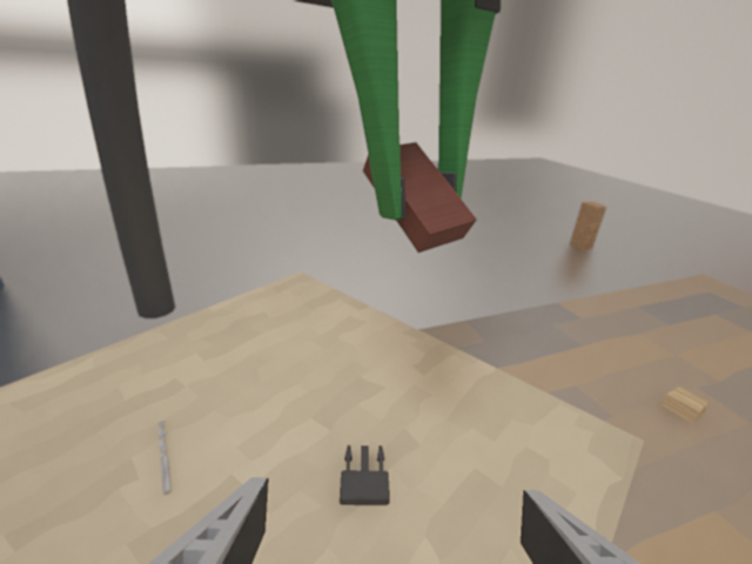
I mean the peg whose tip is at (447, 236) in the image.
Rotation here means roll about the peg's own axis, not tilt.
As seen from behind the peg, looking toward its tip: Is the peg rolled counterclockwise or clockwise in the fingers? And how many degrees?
5° clockwise
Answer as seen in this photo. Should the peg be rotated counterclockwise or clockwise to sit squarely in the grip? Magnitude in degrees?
5° clockwise
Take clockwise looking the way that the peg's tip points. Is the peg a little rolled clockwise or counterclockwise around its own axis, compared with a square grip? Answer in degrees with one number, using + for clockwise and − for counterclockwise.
5
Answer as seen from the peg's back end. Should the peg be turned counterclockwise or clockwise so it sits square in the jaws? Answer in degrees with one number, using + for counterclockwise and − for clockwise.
5
